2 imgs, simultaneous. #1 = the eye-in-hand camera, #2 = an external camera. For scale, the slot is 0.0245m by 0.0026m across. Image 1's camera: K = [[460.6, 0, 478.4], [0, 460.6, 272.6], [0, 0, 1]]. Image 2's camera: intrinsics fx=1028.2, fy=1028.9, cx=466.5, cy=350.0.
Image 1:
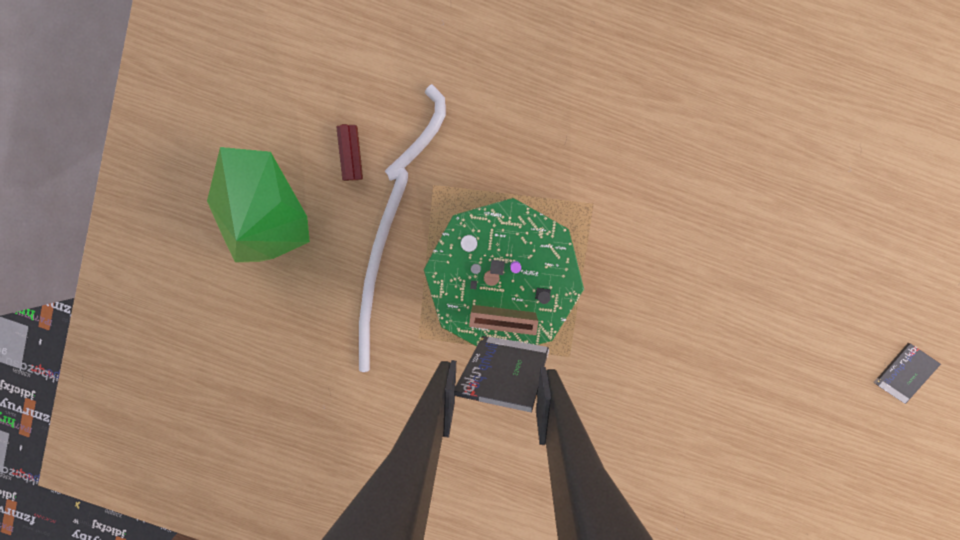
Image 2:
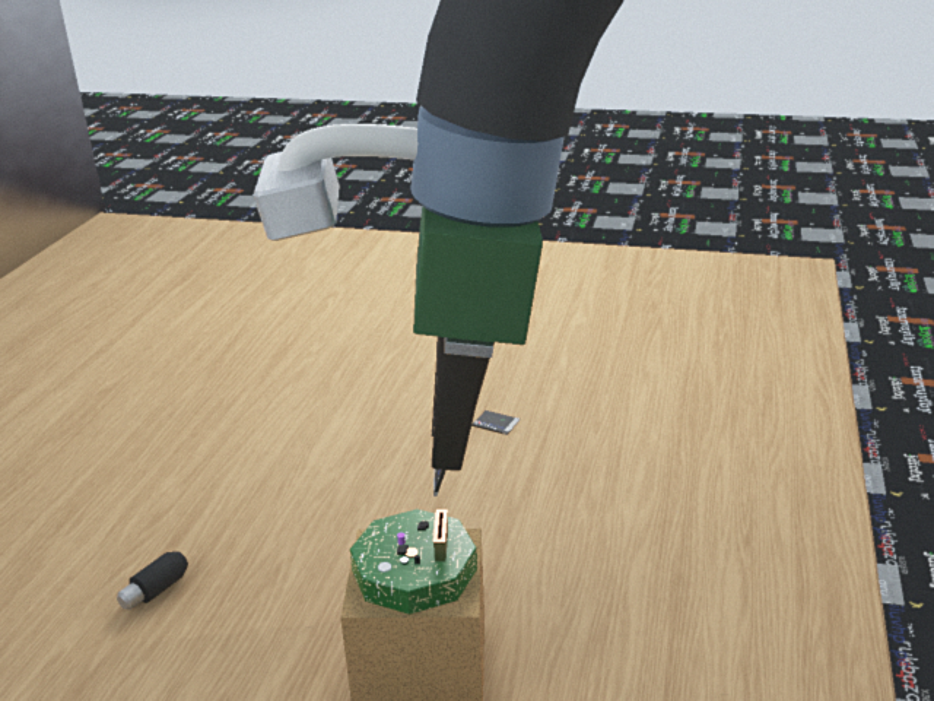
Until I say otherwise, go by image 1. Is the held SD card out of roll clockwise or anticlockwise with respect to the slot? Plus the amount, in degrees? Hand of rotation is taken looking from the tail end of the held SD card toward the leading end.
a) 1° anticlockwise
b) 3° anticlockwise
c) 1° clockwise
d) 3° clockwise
b
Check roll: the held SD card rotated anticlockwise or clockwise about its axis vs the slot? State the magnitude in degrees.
3° anticlockwise
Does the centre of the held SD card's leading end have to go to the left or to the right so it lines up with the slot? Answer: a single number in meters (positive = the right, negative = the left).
-0.0038
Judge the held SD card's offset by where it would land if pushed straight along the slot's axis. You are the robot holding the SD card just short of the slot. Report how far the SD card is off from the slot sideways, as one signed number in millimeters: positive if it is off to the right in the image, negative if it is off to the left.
+3.8 mm
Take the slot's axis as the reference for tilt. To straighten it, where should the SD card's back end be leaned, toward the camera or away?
It should be leaned toward the camera.
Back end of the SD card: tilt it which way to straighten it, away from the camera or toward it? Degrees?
Toward the camera, 14°
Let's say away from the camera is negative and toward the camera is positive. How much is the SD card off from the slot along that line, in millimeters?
+0.7 mm
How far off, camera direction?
0.7 mm too close to the camera.
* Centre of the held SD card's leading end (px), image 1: (515, 343)
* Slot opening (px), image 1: (503, 323)
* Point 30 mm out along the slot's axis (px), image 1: (504, 347)
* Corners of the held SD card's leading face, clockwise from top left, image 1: (482, 335), (549, 347), (548, 352), (482, 340)
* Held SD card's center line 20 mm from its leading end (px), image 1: (501, 377)
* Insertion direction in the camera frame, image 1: [0.04, -0.17, 0.99]
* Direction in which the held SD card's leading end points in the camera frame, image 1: [0.28, -0.40, 0.87]
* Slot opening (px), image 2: (440, 525)
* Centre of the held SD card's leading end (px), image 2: (435, 479)
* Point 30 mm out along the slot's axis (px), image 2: (437, 481)
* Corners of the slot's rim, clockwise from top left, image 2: (439, 511), (443, 511), (441, 539), (436, 539)
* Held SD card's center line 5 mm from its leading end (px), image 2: (437, 473)
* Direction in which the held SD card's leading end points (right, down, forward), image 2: [-0.24, 0.72, 0.65]
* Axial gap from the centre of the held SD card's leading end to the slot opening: 0.0286 m
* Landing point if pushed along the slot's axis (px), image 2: (438, 521)
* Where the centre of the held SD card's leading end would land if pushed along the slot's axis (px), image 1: (512, 321)
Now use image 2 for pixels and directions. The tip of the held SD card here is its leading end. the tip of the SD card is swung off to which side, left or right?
left
